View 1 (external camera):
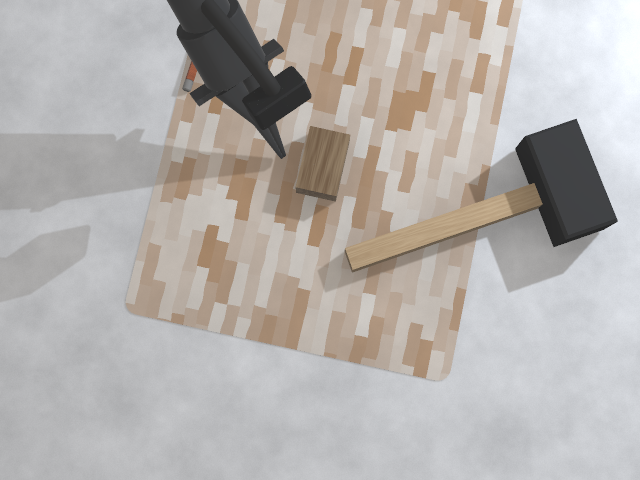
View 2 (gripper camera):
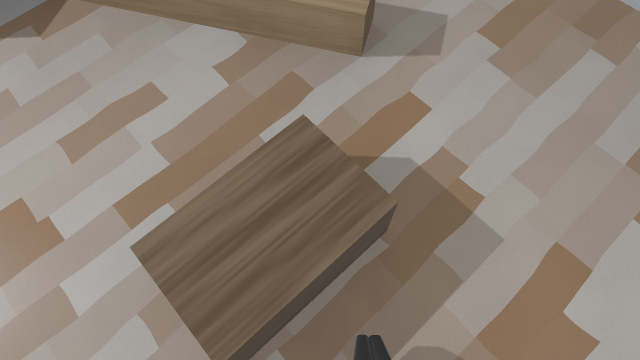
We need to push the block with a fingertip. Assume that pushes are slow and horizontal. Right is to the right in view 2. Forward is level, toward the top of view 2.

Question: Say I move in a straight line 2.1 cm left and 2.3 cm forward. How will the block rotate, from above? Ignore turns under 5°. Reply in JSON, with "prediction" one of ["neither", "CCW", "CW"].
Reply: {"prediction": "neither"}
